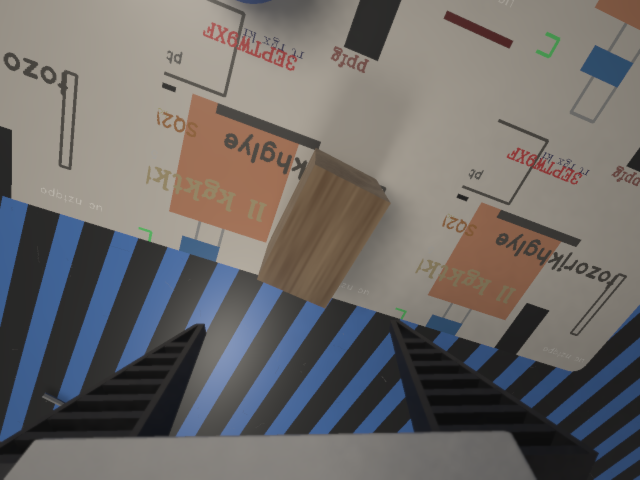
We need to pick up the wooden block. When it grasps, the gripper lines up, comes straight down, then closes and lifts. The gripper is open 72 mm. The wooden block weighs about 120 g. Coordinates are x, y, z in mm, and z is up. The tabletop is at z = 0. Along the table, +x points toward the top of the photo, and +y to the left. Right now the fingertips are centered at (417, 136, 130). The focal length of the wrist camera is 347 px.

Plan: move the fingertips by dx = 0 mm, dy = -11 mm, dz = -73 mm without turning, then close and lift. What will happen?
The fingers miss it, and close on air.
